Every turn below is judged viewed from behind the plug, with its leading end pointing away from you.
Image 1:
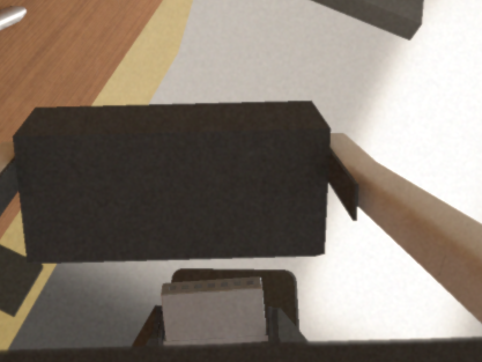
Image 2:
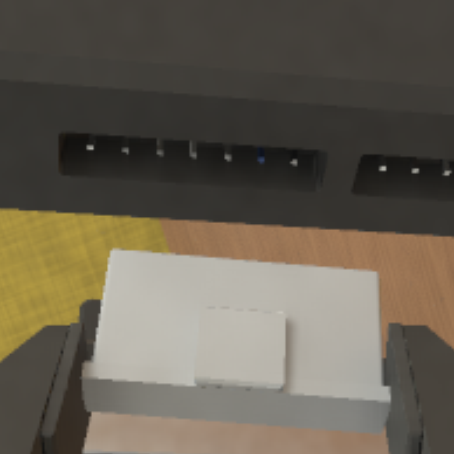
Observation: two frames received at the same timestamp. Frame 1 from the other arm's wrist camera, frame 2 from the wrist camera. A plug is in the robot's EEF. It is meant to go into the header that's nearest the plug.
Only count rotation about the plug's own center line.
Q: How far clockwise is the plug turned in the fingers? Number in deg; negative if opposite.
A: 5
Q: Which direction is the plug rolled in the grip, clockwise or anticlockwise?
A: Clockwise
